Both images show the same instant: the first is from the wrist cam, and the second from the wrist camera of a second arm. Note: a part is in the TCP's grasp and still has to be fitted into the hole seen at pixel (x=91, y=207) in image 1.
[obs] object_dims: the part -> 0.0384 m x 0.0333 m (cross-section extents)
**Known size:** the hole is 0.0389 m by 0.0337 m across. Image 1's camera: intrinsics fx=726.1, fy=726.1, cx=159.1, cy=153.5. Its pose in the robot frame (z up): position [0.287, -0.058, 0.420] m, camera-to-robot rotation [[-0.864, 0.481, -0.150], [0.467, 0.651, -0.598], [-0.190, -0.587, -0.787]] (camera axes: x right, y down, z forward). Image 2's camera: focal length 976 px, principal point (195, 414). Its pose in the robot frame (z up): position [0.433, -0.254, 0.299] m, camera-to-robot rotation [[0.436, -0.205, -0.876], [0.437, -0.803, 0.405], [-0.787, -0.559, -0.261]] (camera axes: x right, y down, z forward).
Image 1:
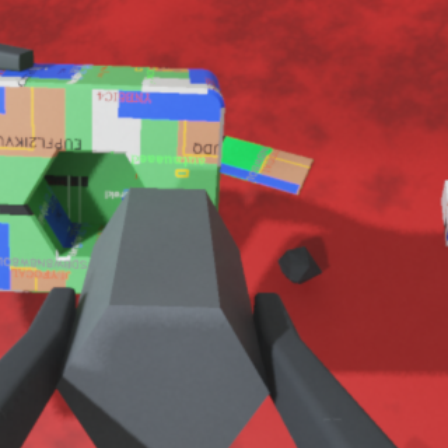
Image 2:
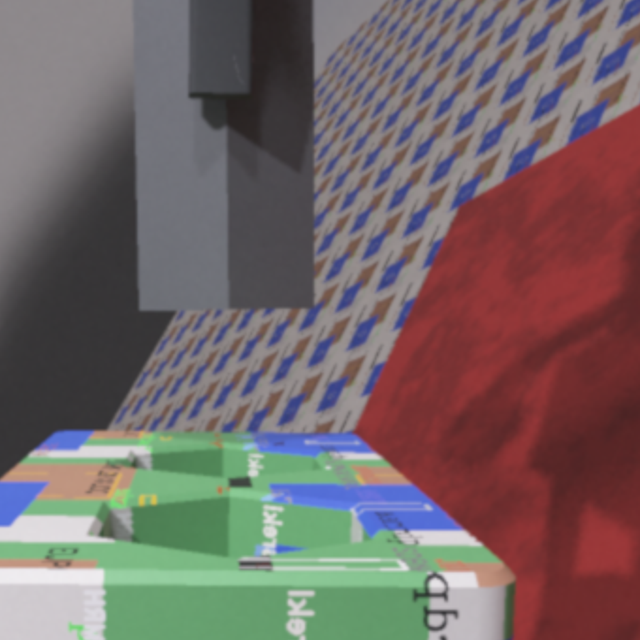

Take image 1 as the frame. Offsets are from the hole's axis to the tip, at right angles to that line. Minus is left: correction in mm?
-22.4 mm
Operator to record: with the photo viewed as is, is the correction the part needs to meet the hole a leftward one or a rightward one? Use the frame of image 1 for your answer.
Leftward
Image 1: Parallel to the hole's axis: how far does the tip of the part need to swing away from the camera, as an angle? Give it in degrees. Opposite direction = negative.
-1
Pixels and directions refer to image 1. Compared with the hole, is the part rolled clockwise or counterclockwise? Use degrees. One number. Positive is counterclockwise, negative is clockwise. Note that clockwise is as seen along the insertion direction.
1
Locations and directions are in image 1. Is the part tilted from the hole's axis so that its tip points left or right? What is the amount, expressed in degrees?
0°
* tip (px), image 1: (166, 248)
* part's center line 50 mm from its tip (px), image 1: (163, 350)
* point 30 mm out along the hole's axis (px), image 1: (79, 249)
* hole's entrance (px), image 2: (225, 458)
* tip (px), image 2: (225, 309)
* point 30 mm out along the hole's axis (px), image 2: (227, 290)
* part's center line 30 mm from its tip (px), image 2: (223, 155)
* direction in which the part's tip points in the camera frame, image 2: [0.01, 0.99, 0.11]
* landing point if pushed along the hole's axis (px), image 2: (223, 440)
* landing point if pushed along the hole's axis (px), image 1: (167, 210)
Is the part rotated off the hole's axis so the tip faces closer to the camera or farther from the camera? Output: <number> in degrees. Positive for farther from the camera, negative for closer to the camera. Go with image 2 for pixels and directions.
0
